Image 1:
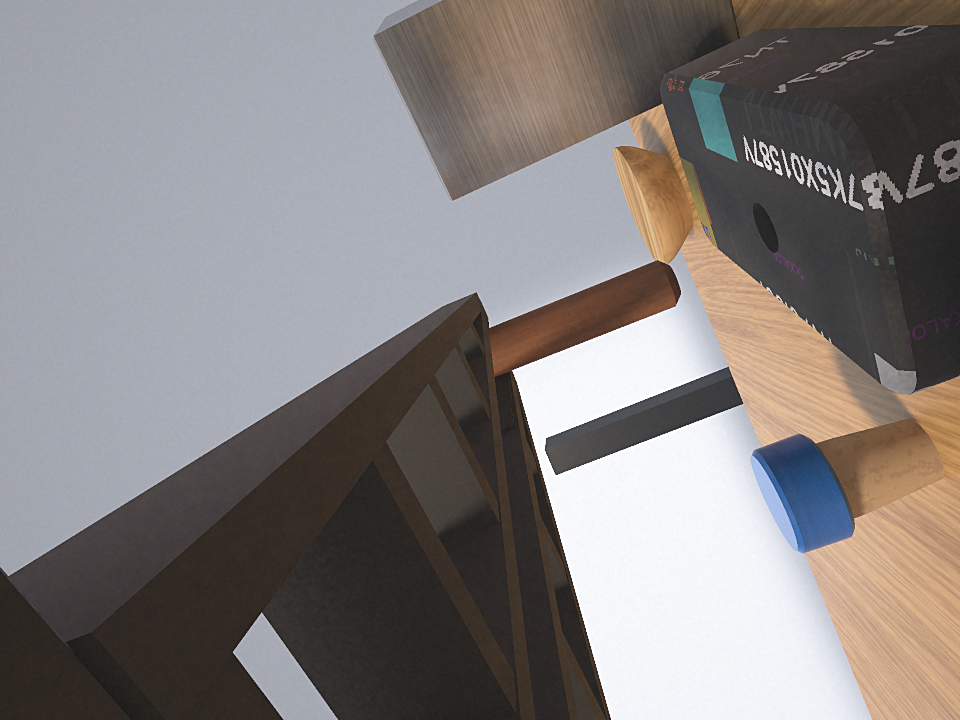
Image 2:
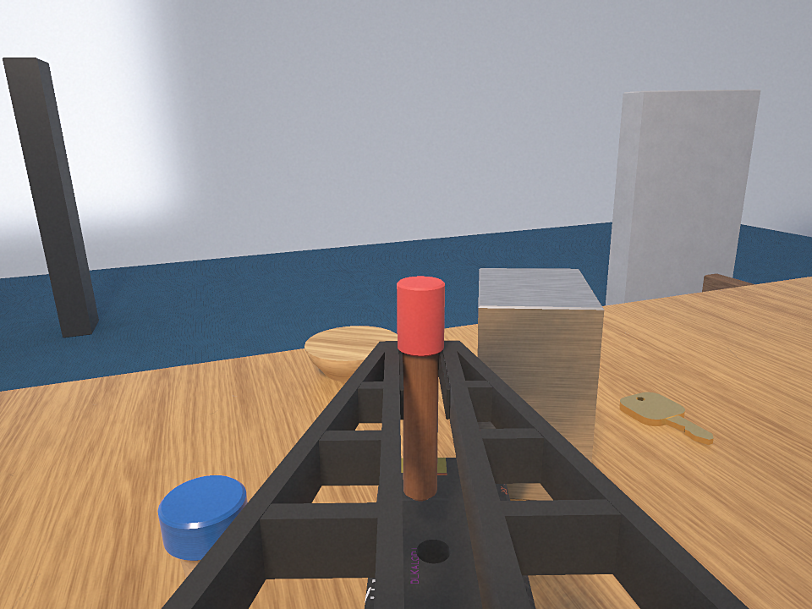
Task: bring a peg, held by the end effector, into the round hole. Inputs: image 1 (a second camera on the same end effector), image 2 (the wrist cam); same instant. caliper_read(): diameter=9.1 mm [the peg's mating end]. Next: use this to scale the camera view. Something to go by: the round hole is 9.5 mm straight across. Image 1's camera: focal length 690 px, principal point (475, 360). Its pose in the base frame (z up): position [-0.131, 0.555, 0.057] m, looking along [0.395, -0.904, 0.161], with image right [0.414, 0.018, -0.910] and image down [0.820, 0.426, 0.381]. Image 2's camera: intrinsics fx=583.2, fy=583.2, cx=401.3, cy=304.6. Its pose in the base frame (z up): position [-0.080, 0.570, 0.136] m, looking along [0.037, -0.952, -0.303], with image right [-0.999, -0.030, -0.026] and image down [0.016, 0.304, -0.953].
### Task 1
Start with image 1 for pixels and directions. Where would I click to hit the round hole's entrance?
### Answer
(765, 227)
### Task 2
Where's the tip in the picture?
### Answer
(674, 279)
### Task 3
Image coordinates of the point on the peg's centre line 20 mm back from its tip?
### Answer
(571, 320)
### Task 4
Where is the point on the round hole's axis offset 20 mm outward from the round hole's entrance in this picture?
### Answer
(655, 274)
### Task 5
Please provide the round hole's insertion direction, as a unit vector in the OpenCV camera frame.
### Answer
[0.91, -0.38, -0.16]
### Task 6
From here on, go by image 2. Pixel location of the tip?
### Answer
(420, 494)
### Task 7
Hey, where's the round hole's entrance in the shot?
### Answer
(433, 551)
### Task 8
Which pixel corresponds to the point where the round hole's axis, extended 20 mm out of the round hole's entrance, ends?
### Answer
(432, 489)
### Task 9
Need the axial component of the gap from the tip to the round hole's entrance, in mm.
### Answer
17
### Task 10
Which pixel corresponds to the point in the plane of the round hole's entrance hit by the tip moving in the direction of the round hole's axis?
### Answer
(421, 546)
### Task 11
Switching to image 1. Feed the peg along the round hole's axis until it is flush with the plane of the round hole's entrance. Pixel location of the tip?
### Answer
(765, 241)
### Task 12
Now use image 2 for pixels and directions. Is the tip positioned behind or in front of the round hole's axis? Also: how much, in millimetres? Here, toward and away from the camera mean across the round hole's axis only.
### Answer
2 mm behind
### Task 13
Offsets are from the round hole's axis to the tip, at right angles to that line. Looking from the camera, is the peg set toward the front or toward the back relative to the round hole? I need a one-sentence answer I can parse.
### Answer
It is set toward the back.
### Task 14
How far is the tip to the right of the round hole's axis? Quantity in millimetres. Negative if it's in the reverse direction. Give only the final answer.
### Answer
-3
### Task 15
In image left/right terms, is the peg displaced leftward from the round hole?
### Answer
Yes
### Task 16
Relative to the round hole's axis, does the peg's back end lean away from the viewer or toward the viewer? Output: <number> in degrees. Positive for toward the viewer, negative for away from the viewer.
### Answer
-0.1
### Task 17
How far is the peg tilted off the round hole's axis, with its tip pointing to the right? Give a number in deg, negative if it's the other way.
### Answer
-1.1
